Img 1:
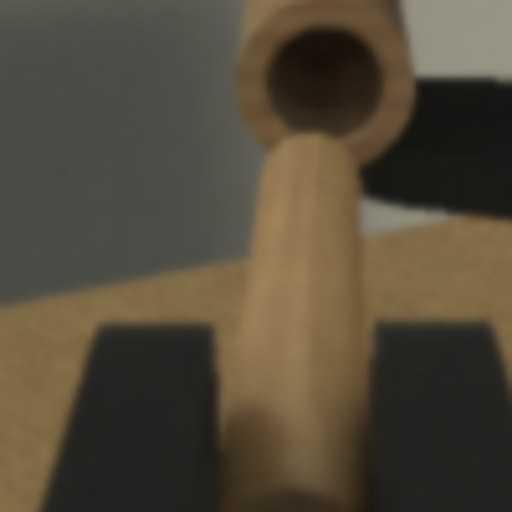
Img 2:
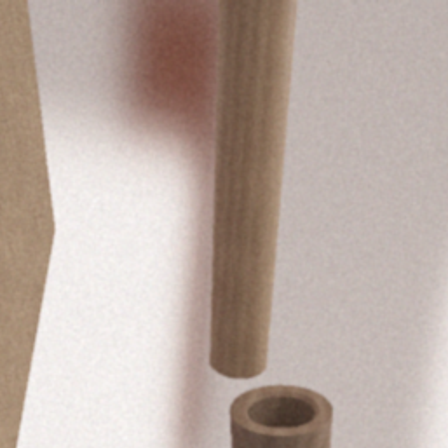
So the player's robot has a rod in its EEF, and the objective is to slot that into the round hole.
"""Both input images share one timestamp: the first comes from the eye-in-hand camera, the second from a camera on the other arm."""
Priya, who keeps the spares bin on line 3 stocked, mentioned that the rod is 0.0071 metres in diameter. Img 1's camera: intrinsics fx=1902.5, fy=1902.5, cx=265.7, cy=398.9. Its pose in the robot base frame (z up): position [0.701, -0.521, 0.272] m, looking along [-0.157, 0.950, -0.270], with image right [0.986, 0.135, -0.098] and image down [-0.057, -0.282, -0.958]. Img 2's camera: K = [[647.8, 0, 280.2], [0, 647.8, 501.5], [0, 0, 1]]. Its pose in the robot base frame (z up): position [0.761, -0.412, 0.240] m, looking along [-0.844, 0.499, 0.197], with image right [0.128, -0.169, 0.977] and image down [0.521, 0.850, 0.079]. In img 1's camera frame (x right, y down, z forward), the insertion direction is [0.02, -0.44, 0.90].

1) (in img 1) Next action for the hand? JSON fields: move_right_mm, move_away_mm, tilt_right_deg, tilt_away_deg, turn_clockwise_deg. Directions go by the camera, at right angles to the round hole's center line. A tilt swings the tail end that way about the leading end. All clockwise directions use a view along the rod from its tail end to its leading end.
{"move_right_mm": 1.2, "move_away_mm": -5.4, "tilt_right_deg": 1, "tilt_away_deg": 5, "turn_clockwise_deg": 0}
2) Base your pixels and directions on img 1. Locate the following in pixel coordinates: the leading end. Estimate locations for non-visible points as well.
(310, 179)
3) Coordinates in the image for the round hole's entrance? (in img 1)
(325, 86)
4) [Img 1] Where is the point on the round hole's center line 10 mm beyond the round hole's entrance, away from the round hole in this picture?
(326, 128)
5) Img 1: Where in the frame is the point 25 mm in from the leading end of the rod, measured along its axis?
(305, 284)
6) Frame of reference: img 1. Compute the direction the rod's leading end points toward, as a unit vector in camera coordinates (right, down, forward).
[0.03, -0.36, 0.93]
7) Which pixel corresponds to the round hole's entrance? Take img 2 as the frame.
(281, 408)
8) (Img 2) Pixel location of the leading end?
(238, 368)
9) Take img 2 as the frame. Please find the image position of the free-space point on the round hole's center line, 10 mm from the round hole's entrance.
(282, 333)
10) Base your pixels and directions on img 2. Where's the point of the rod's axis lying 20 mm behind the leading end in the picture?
(247, 193)
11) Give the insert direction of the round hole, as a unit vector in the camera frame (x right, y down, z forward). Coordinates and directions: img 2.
[-0.01, 0.80, 0.61]
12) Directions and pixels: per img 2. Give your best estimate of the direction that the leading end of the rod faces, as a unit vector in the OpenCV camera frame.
[-0.09, 0.80, 0.59]
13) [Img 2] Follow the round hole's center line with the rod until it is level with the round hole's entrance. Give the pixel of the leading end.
(239, 404)
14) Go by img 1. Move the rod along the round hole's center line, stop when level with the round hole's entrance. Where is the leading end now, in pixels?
(310, 156)
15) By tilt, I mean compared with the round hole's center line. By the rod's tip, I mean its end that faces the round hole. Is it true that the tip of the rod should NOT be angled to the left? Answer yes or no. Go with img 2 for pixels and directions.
yes
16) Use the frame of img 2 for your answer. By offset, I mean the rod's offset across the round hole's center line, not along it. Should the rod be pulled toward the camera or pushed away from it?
pulled
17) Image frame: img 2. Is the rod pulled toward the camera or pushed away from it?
pushed
